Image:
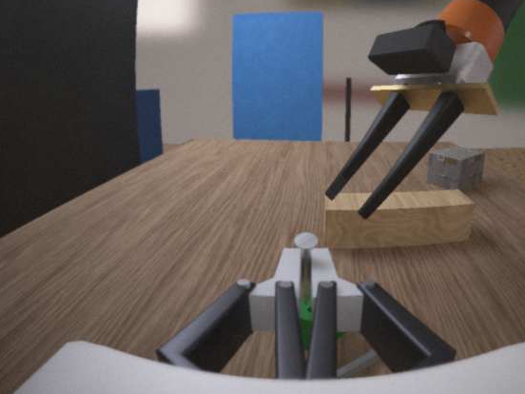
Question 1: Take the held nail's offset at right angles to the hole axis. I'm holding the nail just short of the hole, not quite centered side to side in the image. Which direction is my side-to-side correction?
Rightward.
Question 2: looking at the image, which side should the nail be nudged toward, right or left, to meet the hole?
right
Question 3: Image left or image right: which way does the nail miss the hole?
Image left
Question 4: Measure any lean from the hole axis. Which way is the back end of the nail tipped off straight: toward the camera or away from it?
The back end is tipped toward the camera.
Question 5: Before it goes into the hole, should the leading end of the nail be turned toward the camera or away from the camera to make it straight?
toward
